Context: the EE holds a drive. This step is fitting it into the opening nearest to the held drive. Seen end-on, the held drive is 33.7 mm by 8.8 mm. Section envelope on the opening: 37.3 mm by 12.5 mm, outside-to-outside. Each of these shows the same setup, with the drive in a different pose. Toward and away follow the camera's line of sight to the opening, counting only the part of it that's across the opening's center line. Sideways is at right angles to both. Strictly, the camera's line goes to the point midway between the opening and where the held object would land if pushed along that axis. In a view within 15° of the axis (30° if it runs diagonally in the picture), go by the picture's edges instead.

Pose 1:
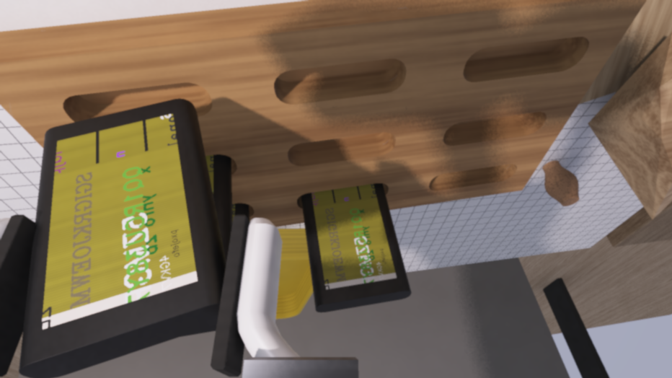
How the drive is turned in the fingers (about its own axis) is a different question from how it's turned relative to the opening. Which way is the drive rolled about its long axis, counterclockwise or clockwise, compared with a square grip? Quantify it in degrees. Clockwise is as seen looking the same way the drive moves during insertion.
0.9° counterclockwise

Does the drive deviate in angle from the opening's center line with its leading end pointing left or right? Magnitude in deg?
7.2° left

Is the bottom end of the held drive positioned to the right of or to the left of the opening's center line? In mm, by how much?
2.8 mm left

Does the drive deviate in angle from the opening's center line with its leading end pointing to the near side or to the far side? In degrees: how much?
7.0° to the far side

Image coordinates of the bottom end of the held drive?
[124, 126]

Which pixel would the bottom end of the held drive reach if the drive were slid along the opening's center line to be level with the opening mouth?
[130, 89]

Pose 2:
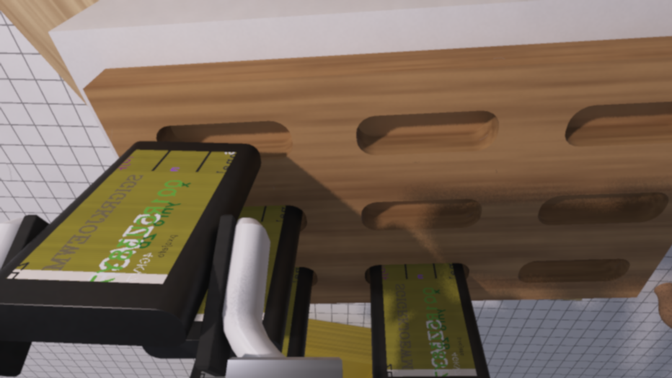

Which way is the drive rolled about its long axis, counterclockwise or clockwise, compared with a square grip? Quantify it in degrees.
0.5° clockwise

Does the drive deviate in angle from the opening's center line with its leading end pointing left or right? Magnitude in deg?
4.6° right

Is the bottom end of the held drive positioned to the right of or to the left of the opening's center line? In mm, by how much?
4.8 mm left

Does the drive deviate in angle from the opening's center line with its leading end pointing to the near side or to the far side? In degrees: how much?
5.8° to the far side

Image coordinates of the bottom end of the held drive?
[196, 157]

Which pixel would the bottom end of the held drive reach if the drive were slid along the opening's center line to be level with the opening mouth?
[204, 142]

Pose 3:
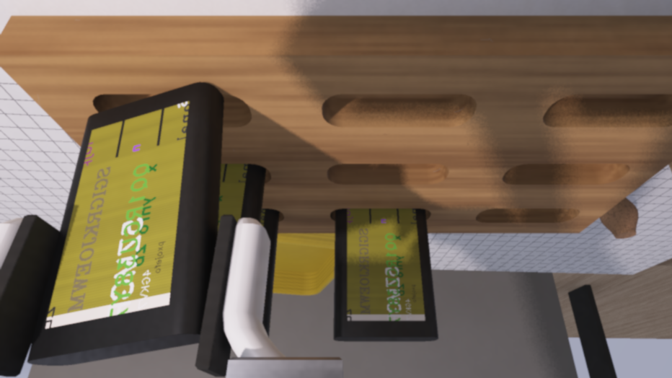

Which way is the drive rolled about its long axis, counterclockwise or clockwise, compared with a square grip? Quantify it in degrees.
15.8° counterclockwise

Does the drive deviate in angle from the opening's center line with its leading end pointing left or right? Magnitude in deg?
5.1° left

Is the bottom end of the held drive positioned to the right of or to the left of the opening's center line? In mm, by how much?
3.9 mm left

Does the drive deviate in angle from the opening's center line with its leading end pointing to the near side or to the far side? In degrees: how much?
3.5° to the far side

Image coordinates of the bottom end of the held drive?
[155, 110]

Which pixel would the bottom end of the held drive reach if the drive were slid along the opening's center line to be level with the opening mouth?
[157, 103]

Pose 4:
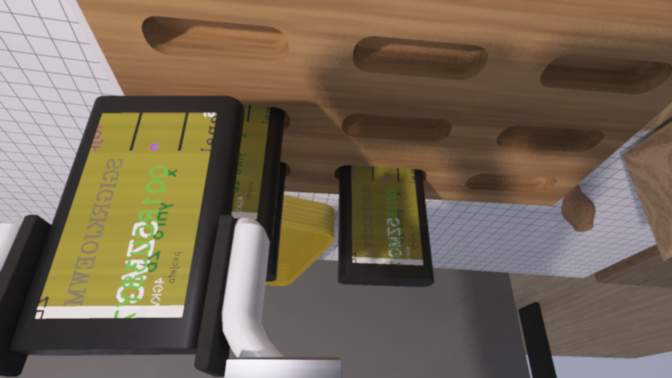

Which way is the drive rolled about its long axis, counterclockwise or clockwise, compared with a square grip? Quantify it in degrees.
0.5° clockwise

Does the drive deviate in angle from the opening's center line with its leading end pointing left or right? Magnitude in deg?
1.8° left

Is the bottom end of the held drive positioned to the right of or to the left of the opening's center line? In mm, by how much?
6.3 mm left

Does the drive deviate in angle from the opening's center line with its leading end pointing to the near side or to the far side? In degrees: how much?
2.2° to the near side

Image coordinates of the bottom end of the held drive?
[171, 108]

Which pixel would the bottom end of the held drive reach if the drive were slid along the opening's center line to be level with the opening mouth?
[190, 40]

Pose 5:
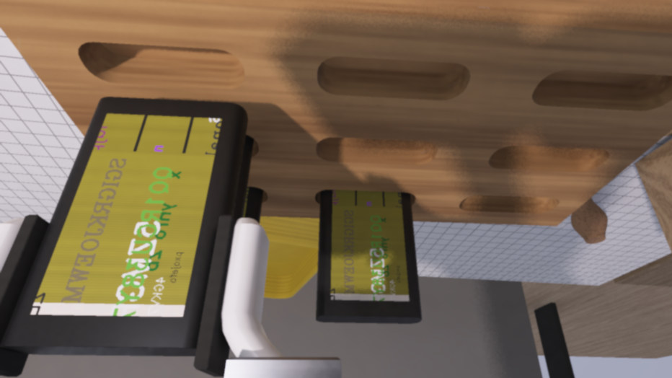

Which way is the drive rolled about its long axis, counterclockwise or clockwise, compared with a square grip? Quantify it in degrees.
4.0° clockwise

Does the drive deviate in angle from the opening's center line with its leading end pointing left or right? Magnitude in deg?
0.0°

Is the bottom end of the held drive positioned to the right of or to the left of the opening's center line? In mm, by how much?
5.0 mm right

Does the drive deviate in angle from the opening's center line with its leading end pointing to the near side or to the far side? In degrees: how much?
0.0°

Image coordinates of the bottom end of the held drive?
[175, 112]

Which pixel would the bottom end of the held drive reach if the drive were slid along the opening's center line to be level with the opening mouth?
[183, 84]

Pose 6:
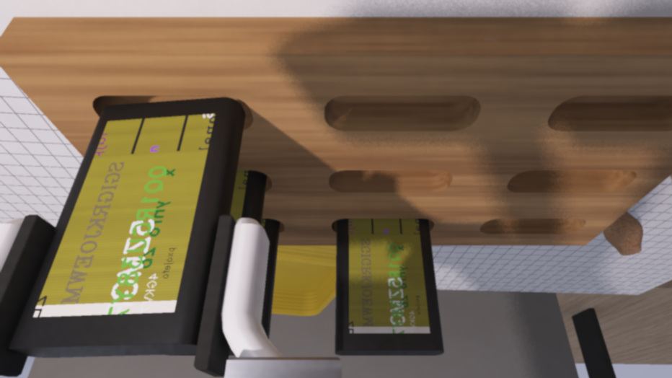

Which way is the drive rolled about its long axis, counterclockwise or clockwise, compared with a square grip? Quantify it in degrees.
5.0° counterclockwise

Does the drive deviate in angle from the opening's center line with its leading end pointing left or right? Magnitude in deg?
0.6° left

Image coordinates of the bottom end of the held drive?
[174, 114]

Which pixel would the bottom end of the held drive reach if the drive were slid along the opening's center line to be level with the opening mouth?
[175, 111]
